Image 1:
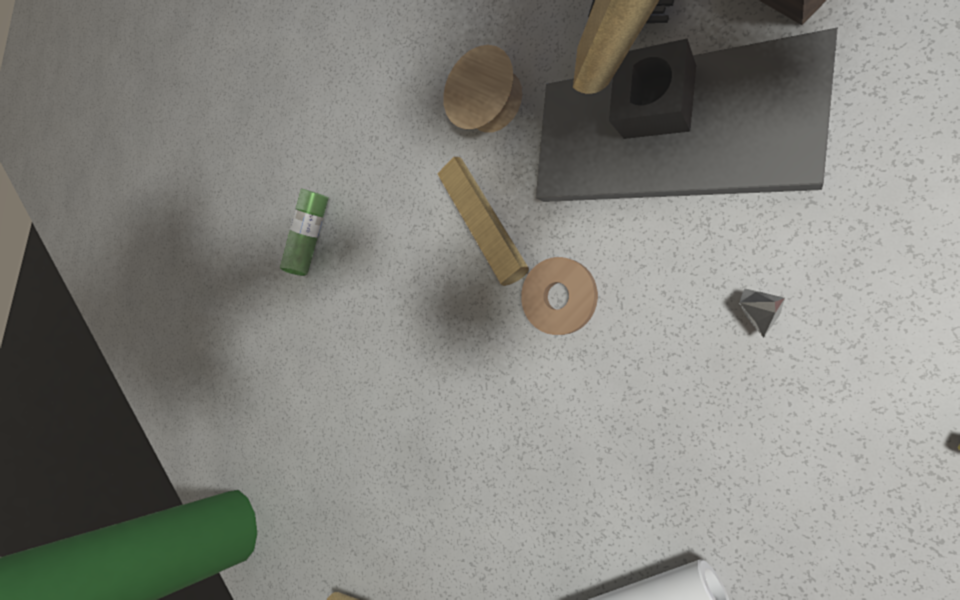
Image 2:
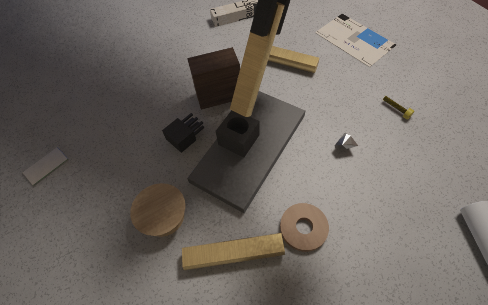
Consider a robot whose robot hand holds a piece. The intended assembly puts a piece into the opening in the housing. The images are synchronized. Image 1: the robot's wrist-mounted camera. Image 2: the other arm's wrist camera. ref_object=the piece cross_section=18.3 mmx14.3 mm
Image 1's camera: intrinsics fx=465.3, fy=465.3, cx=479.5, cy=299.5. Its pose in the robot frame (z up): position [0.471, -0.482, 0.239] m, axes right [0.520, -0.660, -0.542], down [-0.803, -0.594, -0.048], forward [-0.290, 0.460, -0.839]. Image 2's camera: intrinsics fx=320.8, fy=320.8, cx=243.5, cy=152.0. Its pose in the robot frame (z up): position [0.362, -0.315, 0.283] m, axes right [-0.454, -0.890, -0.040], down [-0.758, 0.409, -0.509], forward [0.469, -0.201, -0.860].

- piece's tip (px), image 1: (589, 68)
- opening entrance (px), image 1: (646, 81)
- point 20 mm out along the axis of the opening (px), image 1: (634, 58)
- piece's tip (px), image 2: (240, 111)
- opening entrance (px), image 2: (237, 126)
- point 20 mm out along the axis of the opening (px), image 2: (236, 113)
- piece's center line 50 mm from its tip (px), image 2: (257, 50)
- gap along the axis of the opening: 41 mm
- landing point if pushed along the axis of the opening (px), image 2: (242, 138)
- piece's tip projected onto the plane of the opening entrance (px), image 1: (620, 111)

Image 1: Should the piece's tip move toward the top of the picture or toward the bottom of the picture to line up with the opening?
up

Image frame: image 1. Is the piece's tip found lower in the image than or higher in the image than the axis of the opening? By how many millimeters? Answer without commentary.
lower, 11 mm

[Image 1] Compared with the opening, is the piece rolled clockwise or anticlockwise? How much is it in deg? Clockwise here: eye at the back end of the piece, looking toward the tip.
clockwise, 1 deg

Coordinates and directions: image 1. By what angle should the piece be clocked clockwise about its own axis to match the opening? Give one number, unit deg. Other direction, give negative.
-1

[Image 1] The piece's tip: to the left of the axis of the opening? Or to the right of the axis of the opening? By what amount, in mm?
left, 11 mm

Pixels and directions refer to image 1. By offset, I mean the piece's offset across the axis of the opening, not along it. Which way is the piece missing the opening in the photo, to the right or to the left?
It's missing it to the left.

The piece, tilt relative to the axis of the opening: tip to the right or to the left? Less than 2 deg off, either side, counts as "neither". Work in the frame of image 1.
left

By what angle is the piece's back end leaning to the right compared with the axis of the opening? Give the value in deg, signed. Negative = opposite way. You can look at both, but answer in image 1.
32
